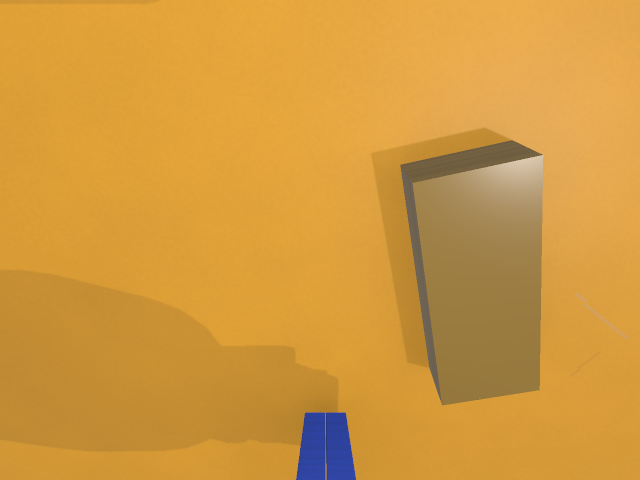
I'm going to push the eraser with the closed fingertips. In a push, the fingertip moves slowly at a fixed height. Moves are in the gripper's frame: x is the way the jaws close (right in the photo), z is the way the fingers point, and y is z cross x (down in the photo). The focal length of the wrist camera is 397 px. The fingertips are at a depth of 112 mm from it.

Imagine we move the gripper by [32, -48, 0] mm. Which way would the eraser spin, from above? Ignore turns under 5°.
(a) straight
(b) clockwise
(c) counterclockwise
c

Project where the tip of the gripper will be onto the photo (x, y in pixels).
[464, 294]
